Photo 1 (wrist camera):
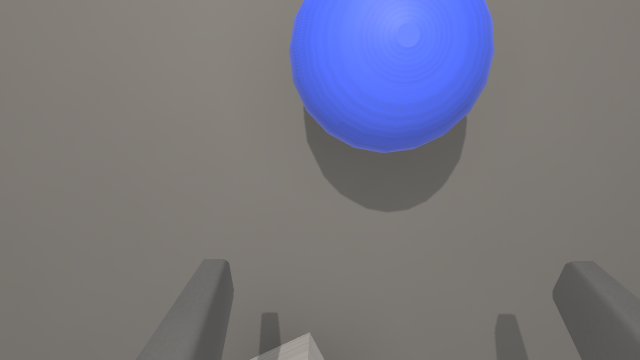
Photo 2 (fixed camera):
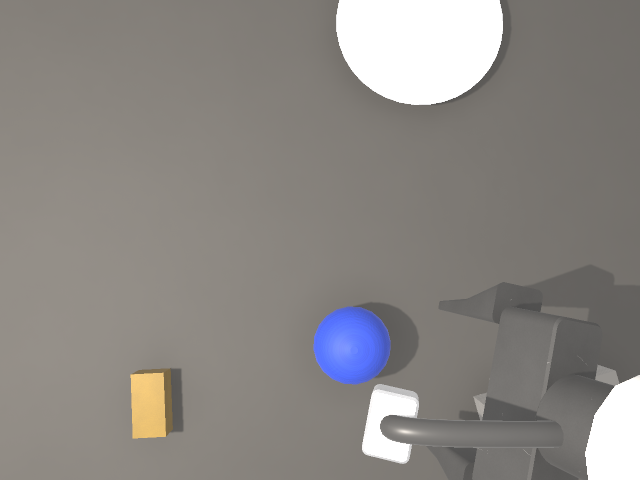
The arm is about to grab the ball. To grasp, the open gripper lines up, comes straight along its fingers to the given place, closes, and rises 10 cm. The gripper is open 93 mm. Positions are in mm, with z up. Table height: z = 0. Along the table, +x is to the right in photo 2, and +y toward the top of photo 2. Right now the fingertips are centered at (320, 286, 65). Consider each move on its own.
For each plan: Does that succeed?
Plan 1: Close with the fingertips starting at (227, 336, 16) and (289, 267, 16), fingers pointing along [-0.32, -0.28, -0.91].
Yes
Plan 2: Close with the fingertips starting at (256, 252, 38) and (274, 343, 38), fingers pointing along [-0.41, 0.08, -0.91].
Yes
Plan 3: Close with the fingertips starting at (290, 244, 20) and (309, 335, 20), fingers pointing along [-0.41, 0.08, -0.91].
No
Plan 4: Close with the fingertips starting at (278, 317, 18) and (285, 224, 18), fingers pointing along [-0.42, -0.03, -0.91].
No
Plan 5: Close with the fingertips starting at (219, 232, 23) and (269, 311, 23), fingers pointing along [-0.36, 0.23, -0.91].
No
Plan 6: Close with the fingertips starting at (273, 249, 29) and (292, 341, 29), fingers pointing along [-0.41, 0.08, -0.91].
No
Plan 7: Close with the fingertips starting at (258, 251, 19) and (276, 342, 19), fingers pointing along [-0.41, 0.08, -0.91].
Yes
